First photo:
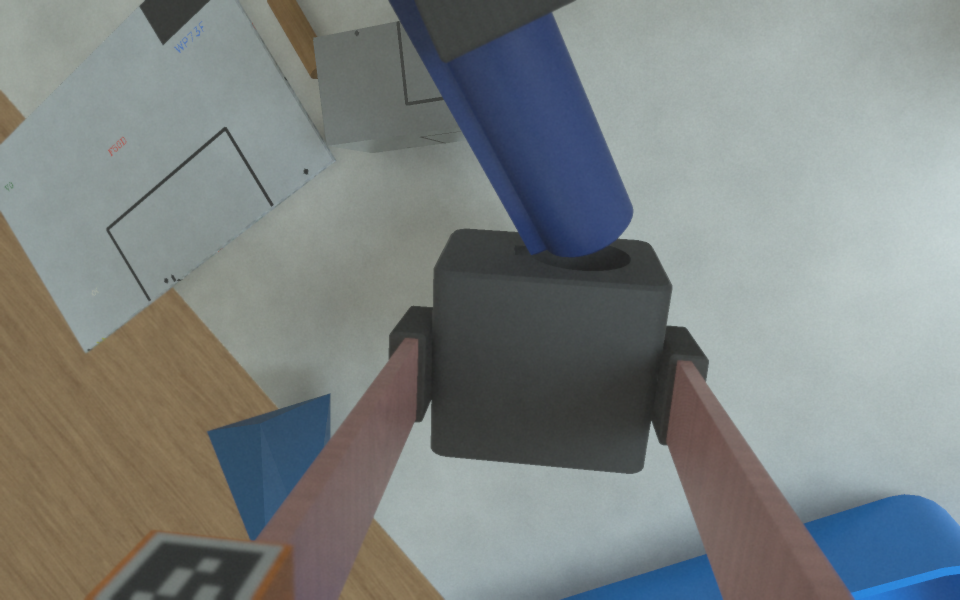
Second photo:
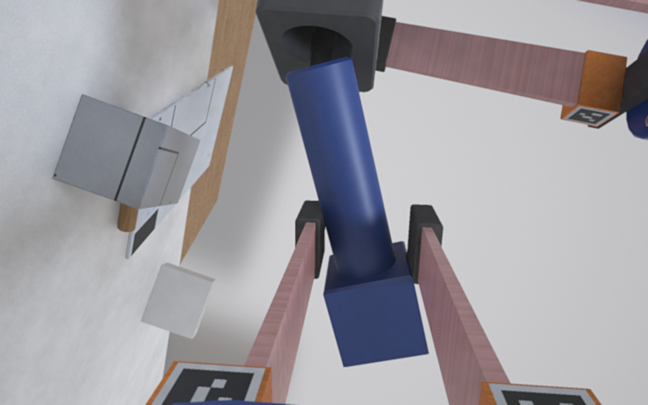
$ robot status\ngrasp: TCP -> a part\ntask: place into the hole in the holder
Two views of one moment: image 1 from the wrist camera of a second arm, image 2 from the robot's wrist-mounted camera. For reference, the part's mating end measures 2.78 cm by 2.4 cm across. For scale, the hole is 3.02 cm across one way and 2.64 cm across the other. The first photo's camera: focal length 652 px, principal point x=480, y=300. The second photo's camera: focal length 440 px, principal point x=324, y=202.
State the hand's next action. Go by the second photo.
Swing the part's rear end 23° left and 26° closer to the camera, pivoting on its tip. Roll it 2° clockwise, as seen from its rear end. Shift the part 1.3 mm left and 1.8 mm farther from the camera. Then push it straight in.
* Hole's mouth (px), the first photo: x=579, y=254
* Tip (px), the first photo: x=588, y=228
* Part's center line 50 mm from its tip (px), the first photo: x=503, y=49
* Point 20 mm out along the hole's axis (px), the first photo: x=587, y=177
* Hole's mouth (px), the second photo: x=316, y=46
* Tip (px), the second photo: x=317, y=64
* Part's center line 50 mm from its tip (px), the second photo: x=350, y=197
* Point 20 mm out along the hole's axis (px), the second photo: x=309, y=99
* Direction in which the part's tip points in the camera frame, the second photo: [-0.24, -0.93, -0.28]
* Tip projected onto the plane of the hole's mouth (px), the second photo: x=320, y=44
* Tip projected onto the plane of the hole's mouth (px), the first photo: x=585, y=256
